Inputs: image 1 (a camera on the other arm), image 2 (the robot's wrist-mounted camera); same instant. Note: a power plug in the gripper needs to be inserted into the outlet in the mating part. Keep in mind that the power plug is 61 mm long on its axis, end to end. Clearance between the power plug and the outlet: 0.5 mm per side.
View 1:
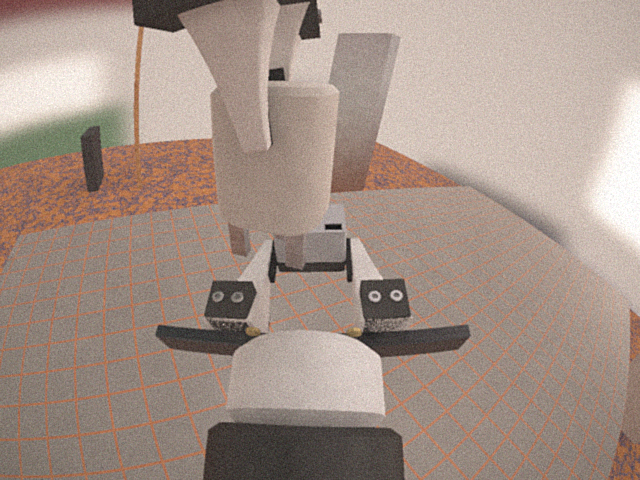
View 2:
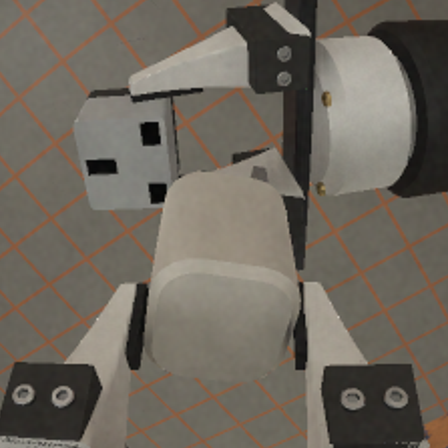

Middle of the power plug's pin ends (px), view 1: (276, 245)
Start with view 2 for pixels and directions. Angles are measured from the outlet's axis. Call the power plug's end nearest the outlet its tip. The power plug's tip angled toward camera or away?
away
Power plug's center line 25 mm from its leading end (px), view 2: (220, 244)
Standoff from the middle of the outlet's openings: 3.9 mm
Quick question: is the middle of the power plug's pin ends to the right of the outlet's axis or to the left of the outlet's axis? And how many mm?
Right, 31.8 mm
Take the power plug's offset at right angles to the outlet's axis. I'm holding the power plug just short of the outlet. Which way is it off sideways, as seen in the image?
Right.
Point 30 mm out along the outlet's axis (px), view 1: (307, 158)
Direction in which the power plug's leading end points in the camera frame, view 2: [-0.02, -0.60, 0.80]
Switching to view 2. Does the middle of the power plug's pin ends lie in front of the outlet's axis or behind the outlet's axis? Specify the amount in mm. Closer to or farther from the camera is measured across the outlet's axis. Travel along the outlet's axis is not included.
Behind, 4.4 mm
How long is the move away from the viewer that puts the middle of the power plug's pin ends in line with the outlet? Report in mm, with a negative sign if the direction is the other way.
-4.4
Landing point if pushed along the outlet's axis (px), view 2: (221, 193)
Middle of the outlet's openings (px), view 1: (310, 217)
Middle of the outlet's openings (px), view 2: (124, 165)
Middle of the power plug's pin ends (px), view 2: (220, 200)
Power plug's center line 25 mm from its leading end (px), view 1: (275, 187)
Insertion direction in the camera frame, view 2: [0.00, -0.68, 0.73]
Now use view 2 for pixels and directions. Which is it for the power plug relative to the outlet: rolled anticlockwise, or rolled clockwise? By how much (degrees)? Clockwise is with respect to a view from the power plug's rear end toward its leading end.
Clockwise, 12.5 degrees
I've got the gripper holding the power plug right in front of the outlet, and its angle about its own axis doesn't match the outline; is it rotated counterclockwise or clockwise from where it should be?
It's rotated 12.5° clockwise from where it should be.
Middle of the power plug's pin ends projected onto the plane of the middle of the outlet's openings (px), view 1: (277, 253)
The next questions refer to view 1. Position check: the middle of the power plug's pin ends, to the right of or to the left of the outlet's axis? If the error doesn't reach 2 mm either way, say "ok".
Left
